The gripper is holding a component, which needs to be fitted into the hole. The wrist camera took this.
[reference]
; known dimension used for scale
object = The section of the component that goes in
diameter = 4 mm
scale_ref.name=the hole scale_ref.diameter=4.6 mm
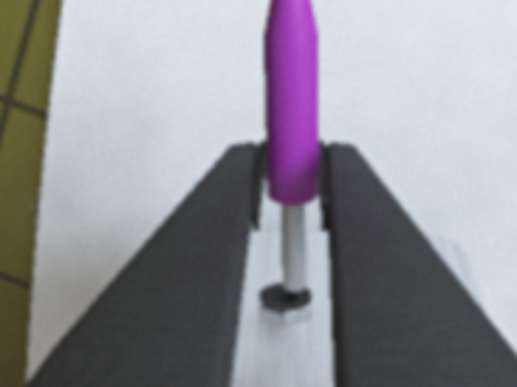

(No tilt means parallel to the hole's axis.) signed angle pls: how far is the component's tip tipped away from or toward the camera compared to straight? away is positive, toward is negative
+2°

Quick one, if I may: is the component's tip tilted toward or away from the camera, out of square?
Away

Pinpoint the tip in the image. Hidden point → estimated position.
(294, 287)

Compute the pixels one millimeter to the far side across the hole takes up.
3.1

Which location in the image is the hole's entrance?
(285, 296)

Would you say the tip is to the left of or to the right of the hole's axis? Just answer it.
right

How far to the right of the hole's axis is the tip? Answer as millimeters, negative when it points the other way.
2

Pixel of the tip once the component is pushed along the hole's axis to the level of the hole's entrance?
(294, 313)

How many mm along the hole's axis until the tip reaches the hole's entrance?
5 mm

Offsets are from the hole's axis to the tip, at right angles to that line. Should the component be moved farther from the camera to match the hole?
Yes

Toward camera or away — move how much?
5 mm away from the camera.

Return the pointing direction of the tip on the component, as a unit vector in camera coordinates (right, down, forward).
[0.00, 0.93, 0.37]

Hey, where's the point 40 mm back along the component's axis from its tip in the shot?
(291, 60)
